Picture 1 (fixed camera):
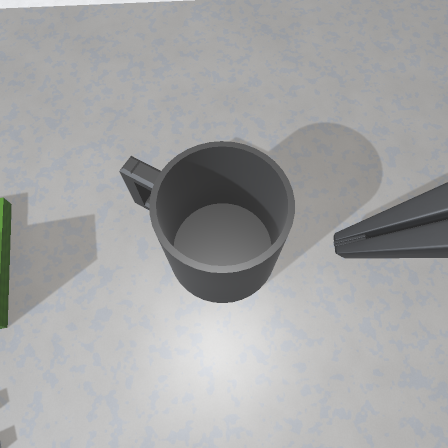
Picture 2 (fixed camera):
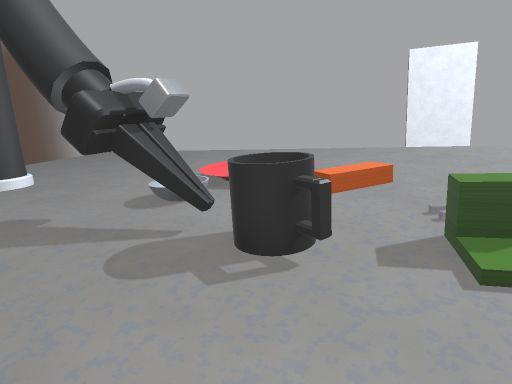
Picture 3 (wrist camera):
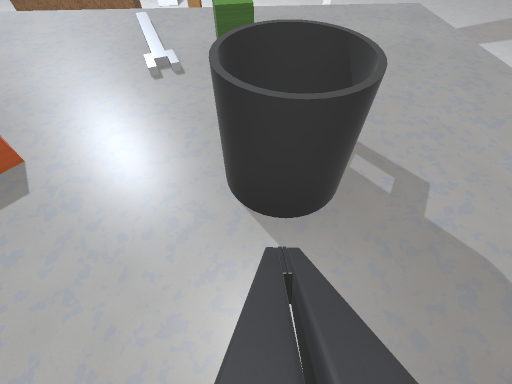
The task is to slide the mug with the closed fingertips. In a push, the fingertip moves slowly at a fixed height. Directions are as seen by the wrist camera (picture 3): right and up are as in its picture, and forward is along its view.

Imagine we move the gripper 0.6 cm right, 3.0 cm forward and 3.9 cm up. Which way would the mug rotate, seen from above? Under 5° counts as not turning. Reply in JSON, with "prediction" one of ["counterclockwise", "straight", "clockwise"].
{"prediction": "straight"}

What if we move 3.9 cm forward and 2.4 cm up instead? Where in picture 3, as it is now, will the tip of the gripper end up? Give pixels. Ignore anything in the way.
(274, 199)

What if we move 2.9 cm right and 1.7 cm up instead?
(352, 219)

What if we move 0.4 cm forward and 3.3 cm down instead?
(280, 334)

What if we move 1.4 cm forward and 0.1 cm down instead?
(278, 254)

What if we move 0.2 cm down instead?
(281, 265)

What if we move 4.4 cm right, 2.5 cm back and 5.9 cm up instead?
(432, 91)
